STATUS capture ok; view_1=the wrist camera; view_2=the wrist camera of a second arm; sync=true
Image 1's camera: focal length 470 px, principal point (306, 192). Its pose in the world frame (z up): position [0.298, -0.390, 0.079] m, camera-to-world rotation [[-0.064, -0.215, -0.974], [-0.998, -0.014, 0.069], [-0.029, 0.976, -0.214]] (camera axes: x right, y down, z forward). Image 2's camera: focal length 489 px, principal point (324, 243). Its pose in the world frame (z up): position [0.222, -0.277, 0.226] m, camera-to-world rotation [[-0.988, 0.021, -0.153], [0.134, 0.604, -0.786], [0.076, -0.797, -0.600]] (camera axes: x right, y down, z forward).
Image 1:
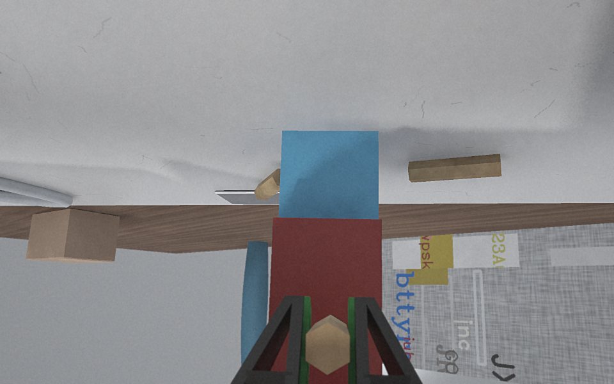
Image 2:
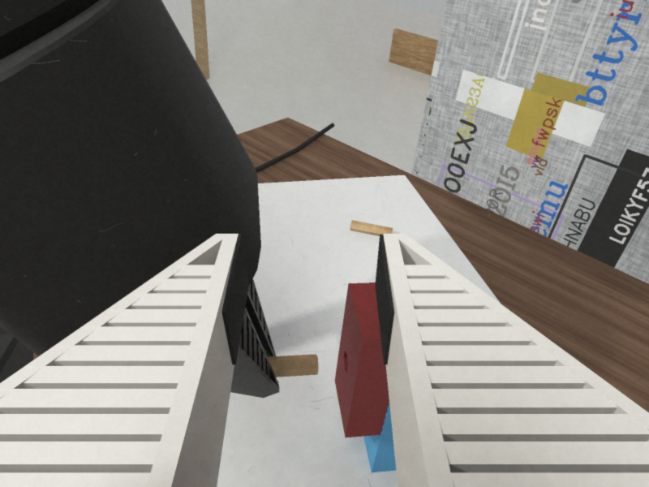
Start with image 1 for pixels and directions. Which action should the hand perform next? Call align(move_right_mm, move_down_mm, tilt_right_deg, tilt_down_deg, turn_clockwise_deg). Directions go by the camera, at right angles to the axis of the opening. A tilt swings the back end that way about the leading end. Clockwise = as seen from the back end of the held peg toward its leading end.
align(-0.1, 0.7, 0, 0, 0)
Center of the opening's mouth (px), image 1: (331, 332)
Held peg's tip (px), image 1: (330, 333)
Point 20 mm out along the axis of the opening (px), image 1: (329, 340)
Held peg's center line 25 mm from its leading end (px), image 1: (328, 345)
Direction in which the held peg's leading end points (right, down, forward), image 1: [0.06, 0.22, 0.97]
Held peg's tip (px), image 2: (317, 364)
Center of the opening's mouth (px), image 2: (345, 361)
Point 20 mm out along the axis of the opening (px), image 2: (290, 364)
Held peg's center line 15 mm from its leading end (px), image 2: (275, 366)
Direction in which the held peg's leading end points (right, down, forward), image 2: [0.99, -0.02, 0.15]
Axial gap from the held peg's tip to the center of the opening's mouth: 10.4 mm
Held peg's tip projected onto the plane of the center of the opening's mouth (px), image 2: (345, 362)
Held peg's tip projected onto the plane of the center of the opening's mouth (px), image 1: (331, 329)

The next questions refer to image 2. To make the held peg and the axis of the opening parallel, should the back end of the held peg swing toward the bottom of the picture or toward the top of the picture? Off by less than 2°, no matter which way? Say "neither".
neither
